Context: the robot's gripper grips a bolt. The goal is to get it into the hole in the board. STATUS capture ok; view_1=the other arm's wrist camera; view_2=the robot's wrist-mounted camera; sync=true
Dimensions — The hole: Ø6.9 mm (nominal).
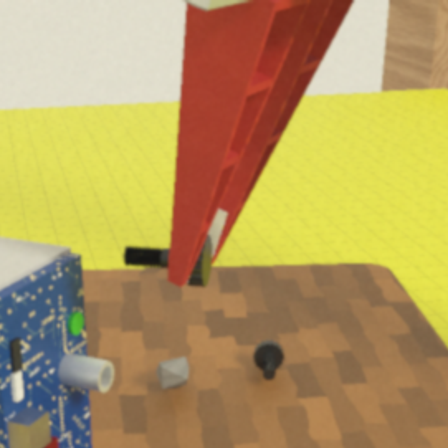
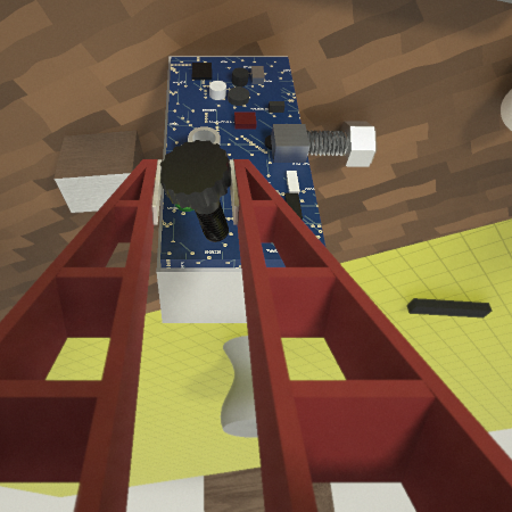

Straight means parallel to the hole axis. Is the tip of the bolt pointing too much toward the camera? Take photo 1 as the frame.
Yes
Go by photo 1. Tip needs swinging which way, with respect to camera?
Away from the camera.
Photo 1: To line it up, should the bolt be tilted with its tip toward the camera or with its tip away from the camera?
Tilt it 12.4° with its tip away from the camera.
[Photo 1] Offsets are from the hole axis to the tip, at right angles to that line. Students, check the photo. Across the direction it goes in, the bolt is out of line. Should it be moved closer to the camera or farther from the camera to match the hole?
Farther
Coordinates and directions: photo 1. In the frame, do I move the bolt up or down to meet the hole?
down
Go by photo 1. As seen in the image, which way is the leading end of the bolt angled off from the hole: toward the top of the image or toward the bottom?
bottom
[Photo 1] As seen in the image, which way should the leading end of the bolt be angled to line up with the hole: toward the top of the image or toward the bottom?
top
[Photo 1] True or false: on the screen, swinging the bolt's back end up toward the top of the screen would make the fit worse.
True
